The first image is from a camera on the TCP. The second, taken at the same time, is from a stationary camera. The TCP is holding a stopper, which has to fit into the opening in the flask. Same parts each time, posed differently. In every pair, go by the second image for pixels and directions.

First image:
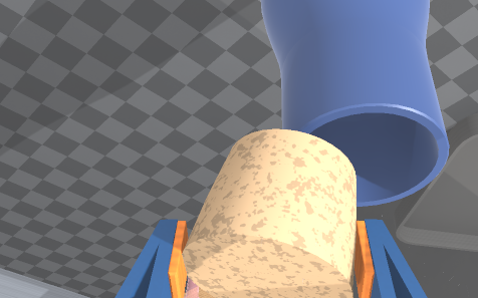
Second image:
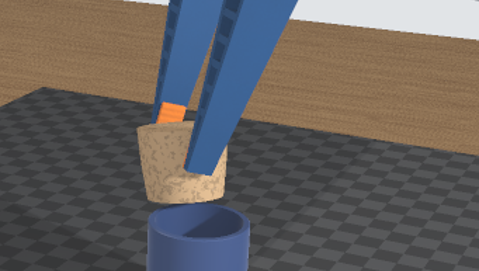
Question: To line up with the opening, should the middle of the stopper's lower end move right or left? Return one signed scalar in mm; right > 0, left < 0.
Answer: 5.5
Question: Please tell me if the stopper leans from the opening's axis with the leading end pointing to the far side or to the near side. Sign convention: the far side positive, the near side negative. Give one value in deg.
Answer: -11
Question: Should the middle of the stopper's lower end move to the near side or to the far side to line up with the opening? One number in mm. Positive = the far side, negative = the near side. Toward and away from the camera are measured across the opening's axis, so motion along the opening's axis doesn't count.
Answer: -16.1
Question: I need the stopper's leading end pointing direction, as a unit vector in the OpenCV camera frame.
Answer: [0.07, 0.98, 0.17]

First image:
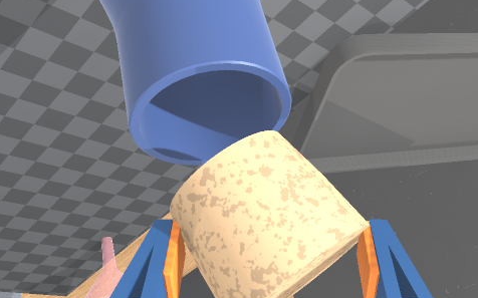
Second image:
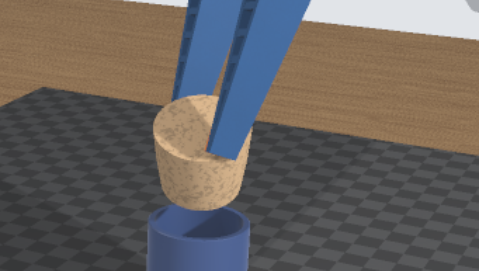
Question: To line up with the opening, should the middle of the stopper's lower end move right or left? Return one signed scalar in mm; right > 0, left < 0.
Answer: -0.1
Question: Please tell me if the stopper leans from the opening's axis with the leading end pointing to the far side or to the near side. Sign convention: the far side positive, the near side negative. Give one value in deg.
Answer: 25
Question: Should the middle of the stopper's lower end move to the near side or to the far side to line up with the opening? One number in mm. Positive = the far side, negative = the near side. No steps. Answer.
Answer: 0.3
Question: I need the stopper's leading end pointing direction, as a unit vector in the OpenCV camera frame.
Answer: [0.08, 0.69, 0.72]

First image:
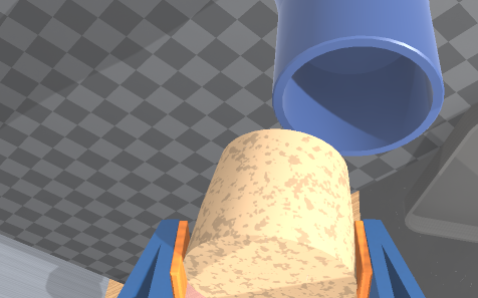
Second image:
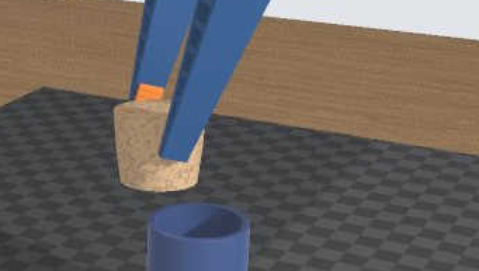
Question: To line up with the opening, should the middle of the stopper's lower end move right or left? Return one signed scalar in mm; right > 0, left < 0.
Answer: 15.8
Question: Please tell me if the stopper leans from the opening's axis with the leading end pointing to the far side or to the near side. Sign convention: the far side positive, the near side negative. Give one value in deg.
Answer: -3
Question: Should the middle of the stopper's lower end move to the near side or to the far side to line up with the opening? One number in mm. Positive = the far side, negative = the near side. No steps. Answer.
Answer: -11.1
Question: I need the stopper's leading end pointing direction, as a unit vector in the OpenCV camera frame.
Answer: [0.02, 0.95, 0.31]
